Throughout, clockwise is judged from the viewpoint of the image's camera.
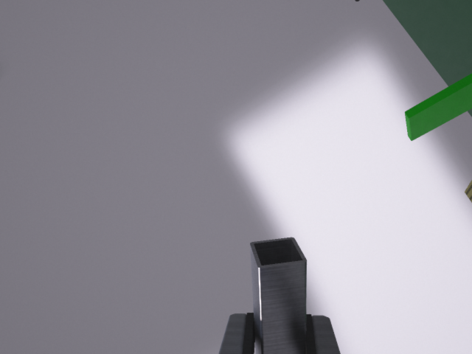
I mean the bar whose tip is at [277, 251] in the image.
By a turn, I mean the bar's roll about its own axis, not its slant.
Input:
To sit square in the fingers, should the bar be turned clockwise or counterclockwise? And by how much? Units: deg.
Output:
Clockwise, 14°
